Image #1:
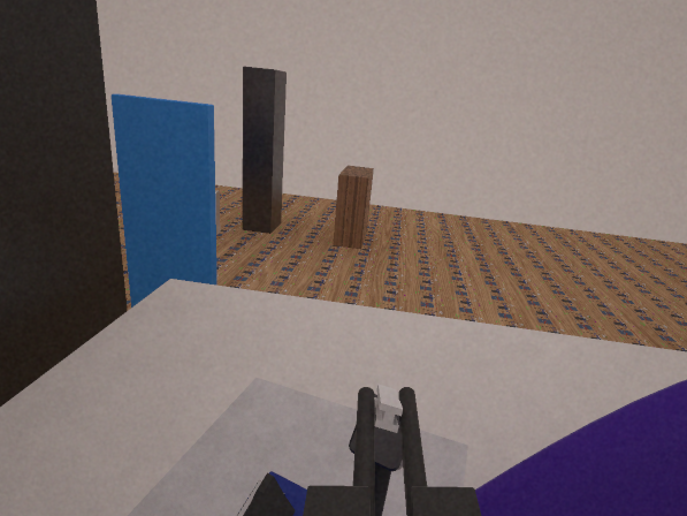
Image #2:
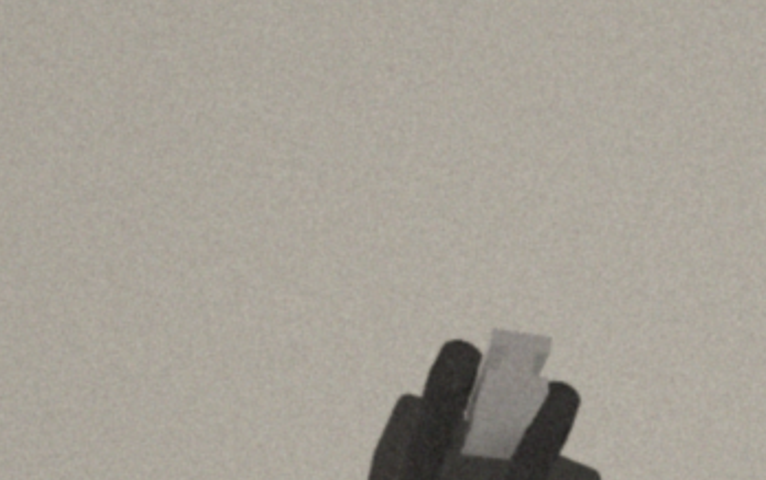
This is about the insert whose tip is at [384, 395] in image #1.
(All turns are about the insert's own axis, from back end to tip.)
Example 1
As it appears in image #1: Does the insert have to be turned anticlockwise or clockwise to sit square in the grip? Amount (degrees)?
16° anticlockwise
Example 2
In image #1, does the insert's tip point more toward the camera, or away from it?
away
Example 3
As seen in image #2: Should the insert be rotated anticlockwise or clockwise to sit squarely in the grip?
clockwise
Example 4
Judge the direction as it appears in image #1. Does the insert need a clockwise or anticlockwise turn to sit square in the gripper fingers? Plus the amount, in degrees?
16° anticlockwise
